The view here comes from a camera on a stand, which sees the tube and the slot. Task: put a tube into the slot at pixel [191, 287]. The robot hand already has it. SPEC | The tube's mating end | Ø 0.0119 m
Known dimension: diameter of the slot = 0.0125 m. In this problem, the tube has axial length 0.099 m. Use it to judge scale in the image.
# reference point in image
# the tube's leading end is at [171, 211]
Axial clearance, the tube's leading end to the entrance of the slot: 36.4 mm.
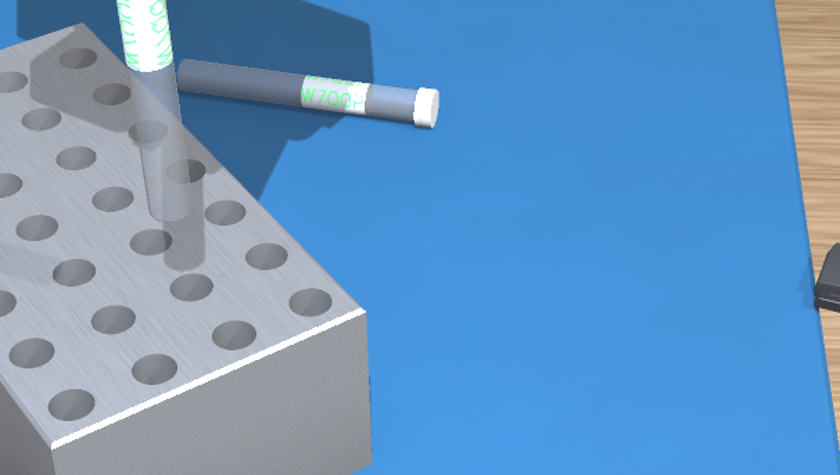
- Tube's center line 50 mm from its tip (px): [148, 55]
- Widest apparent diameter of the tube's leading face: 40 px
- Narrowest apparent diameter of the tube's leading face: 23 px
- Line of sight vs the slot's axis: 49.7 degrees
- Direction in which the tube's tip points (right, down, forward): [0.00, 0.77, 0.63]
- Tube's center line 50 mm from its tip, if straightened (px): [152, 58]
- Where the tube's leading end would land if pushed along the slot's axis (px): [183, 311]
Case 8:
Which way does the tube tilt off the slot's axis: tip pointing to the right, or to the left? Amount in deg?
Right, 1.0 degrees
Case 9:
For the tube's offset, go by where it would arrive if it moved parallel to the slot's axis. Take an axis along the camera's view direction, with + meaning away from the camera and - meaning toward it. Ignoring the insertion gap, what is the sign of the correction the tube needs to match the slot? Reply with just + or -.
+
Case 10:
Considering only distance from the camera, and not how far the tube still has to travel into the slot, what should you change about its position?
Move it farther from the camera
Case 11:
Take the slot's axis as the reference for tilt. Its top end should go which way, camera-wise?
Toward the camera.
